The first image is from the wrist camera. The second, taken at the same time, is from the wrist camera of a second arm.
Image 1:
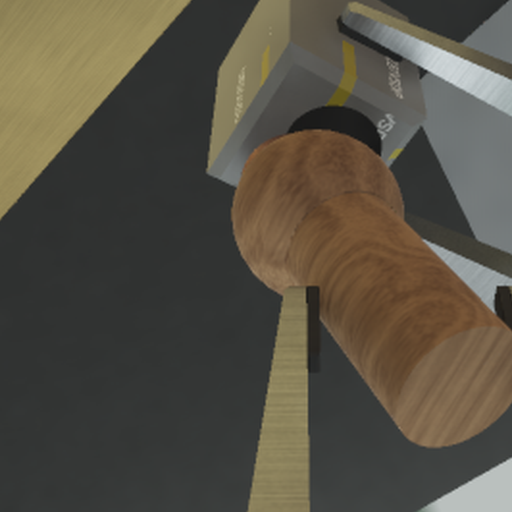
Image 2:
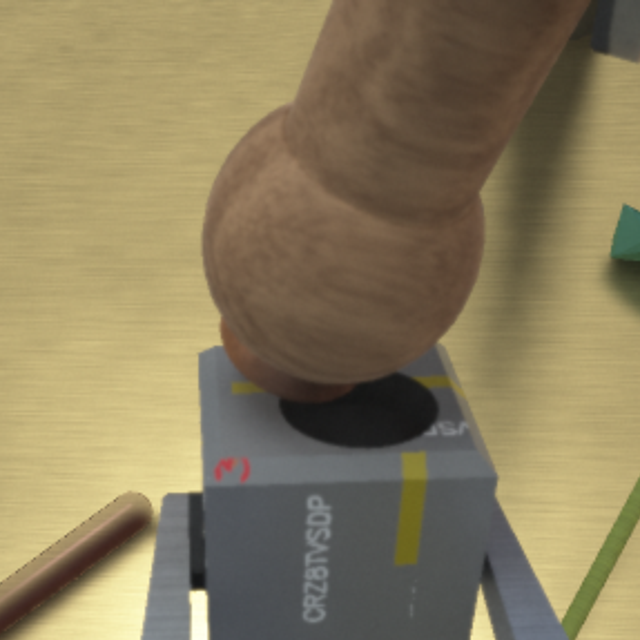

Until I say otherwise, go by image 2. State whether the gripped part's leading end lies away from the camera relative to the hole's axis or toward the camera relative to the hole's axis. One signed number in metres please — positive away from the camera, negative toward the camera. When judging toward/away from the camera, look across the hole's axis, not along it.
0.006

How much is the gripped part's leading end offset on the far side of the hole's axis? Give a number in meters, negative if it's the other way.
0.006

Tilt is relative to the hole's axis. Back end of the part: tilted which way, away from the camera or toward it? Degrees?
Toward the camera, 14°

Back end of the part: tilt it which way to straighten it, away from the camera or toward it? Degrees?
Away from the camera, 14°

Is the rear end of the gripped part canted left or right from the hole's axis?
right

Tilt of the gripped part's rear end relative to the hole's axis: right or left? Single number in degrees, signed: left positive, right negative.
-19
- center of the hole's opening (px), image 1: (332, 148)
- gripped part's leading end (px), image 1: (283, 176)
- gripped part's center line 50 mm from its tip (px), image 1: (389, 301)
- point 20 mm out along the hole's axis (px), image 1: (335, 204)
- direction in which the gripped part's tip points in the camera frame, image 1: [-0.42, -0.54, 0.73]
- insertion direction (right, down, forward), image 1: [-0.04, -0.68, 0.73]
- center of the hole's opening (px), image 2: (358, 404)
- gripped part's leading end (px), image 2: (289, 348)
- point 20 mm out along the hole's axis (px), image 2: (368, 263)
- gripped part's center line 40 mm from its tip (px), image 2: (415, 88)
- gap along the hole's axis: 0.005 m
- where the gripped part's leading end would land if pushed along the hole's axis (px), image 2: (289, 379)
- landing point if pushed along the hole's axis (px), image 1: (284, 163)

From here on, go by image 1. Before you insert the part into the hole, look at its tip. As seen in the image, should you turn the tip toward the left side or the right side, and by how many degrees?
The right side, 22 degrees

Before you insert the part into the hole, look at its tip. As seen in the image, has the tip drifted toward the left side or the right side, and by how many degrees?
The left side, 22 degrees
